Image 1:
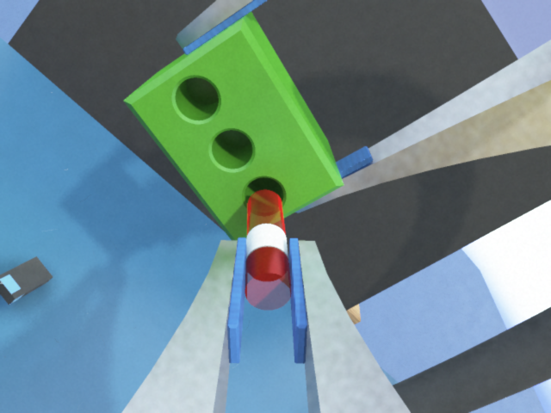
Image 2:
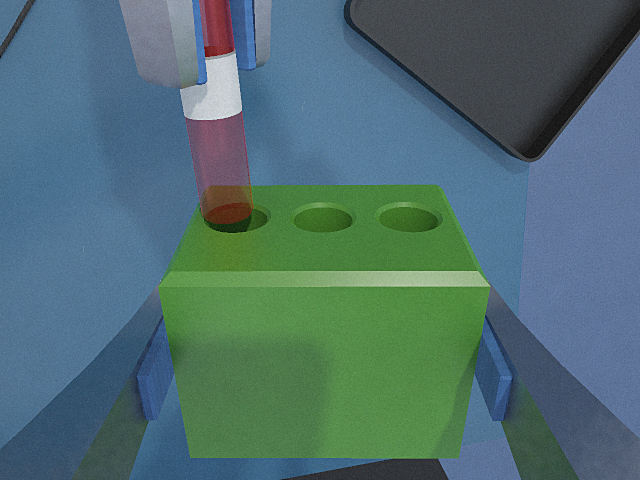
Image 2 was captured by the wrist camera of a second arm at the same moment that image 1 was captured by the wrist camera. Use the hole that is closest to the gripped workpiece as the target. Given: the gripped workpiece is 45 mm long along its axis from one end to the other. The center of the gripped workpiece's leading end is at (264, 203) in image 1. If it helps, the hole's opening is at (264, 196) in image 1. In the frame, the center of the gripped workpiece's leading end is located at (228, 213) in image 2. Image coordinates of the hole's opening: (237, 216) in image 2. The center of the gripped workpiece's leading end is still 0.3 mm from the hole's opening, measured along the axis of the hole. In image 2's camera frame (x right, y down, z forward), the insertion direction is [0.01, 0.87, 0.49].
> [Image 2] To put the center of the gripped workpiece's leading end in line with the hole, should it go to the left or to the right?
Right

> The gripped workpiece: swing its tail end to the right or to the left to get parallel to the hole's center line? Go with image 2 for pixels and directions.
Right

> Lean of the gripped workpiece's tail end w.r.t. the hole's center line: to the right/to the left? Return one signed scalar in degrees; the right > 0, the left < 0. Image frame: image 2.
-2

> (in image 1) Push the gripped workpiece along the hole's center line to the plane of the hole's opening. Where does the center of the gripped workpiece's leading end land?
(264, 203)

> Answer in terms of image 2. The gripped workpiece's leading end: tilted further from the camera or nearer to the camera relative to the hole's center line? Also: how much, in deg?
0°

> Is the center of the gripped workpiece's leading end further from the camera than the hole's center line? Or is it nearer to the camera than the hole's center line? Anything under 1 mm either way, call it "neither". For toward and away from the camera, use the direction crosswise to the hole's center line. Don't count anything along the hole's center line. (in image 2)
Further

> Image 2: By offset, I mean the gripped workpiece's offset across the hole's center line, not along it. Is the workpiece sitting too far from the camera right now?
Yes

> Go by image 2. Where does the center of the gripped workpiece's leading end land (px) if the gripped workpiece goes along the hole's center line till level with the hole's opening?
(228, 214)

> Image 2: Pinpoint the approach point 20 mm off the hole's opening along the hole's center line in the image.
(229, 127)

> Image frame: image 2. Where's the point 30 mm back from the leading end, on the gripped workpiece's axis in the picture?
(207, 73)
